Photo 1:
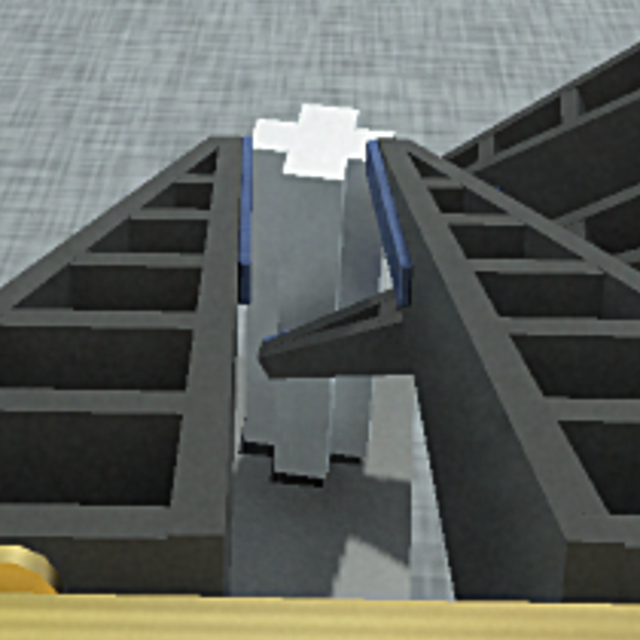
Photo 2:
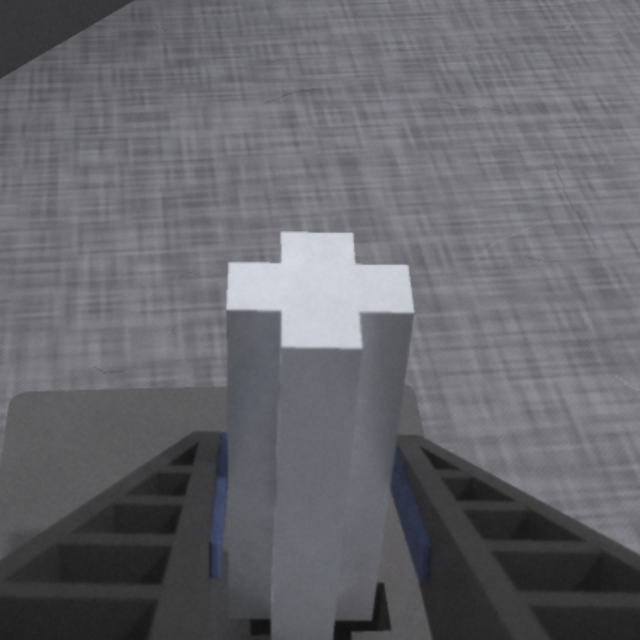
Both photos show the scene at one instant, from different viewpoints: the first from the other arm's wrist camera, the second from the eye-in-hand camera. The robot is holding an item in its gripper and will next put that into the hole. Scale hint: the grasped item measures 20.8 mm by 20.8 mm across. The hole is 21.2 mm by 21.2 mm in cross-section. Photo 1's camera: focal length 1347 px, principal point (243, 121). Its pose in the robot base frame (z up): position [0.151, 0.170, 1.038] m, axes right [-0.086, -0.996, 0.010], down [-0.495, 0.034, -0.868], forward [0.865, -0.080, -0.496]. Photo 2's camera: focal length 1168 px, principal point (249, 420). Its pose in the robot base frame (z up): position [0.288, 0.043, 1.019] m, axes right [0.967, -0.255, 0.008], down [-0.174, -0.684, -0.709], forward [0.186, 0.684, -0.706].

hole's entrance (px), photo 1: (301, 441)
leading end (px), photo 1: (308, 431)
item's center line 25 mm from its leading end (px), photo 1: (314, 315)
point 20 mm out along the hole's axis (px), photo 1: (305, 351)
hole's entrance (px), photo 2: (318, 608)
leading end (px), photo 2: (299, 595)
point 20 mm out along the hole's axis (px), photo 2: (325, 523)
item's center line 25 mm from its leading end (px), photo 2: (306, 482)
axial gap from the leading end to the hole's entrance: 5.3 mm
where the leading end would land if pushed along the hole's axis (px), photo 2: (298, 616)
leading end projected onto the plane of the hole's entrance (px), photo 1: (307, 455)
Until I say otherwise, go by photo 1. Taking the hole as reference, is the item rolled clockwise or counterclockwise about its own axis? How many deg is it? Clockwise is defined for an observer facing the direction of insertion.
4° clockwise
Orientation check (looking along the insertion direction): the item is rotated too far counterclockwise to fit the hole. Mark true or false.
False
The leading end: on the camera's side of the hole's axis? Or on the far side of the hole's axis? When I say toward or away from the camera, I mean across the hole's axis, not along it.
camera's side
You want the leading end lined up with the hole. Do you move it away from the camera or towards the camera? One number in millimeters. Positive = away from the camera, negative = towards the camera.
3.3
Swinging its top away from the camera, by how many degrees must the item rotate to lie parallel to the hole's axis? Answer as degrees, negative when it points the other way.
0
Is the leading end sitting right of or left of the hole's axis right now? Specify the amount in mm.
1.2 mm right
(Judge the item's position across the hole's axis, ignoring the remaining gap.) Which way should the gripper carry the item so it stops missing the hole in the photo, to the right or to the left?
It should carry it to the left.
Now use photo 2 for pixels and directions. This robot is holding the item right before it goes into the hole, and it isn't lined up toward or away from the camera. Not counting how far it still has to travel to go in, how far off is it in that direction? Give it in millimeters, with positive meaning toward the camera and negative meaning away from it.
+1.8 mm
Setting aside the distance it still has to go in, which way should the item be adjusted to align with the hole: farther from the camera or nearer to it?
Farther
